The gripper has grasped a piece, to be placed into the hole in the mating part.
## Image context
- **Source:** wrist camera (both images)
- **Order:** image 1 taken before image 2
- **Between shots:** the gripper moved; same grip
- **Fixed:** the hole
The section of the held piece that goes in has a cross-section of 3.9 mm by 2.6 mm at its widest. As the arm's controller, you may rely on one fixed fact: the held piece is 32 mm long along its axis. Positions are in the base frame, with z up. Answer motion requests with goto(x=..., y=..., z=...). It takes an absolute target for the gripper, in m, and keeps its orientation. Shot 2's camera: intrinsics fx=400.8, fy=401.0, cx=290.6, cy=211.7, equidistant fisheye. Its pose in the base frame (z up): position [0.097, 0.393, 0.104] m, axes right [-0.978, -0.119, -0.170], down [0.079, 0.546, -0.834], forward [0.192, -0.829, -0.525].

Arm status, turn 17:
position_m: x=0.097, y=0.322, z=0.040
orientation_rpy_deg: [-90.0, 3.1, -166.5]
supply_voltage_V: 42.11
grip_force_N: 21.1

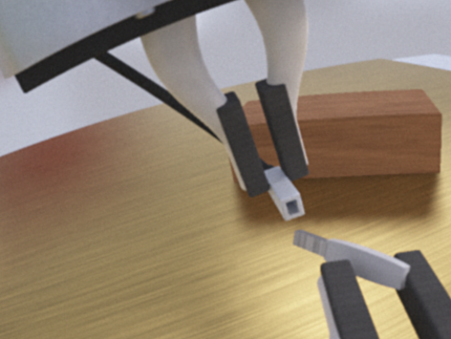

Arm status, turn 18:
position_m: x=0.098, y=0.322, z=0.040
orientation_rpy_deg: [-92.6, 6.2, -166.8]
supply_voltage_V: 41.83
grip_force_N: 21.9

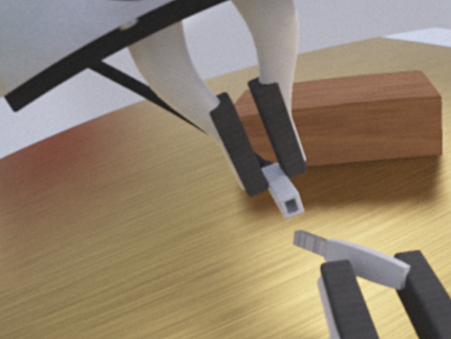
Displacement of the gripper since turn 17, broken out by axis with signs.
x=0.001, y=0.000, z=0.000
